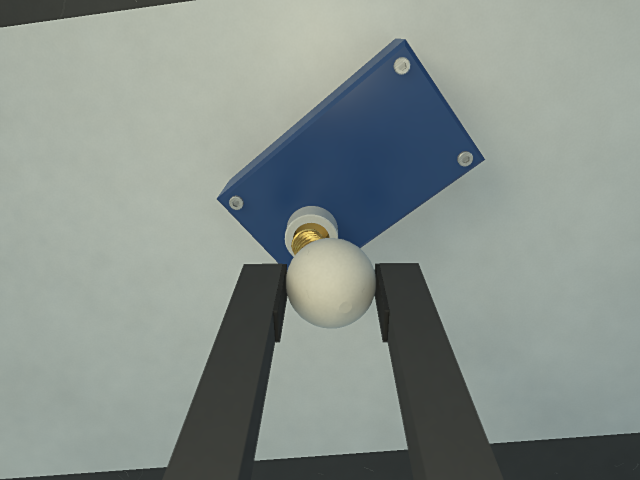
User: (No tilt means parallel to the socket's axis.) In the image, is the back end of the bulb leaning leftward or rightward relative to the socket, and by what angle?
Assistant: Rightward, 17.4°
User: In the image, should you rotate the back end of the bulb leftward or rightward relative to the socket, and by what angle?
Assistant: Leftward, 17.4°
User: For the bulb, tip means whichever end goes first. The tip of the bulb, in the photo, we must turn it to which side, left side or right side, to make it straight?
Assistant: right
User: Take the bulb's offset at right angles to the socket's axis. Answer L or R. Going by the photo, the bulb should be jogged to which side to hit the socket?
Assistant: R
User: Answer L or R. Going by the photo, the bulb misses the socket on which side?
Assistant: L
